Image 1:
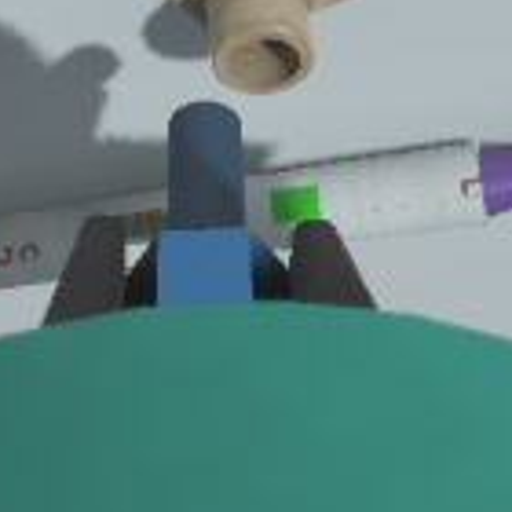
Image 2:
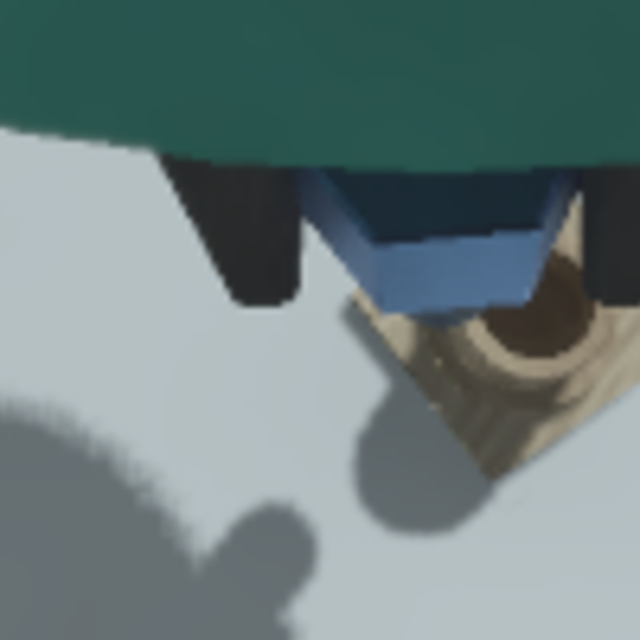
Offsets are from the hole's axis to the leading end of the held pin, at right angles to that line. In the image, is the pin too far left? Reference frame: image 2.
Yes
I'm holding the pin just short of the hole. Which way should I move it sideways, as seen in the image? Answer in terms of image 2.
Right.
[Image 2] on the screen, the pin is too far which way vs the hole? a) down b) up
b
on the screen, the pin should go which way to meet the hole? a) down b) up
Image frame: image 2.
a
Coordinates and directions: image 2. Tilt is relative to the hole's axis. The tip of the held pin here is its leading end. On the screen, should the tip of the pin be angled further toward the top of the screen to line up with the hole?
Yes
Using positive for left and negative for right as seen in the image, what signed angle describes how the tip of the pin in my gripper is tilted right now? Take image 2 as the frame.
-3.1°
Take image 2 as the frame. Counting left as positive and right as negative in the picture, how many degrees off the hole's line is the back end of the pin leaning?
3.1°
